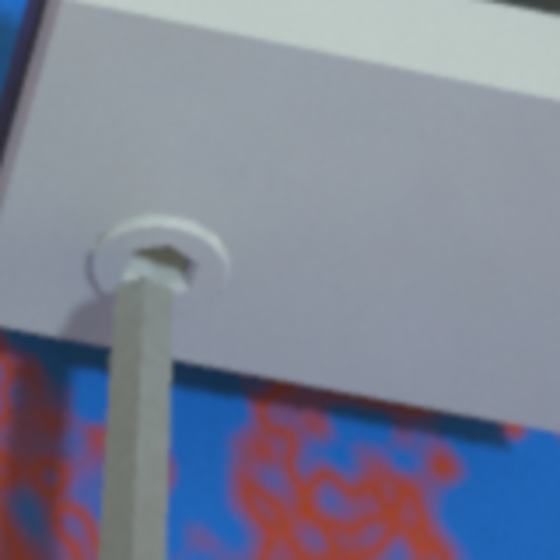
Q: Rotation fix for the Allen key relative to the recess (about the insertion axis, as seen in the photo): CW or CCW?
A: CW

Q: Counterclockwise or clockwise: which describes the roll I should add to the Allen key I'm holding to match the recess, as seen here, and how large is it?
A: Clockwise, 12°.

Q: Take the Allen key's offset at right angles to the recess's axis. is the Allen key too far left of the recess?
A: yes

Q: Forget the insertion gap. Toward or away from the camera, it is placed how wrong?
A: Too much toward the camera

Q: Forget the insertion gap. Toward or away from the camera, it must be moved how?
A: Away from the camera
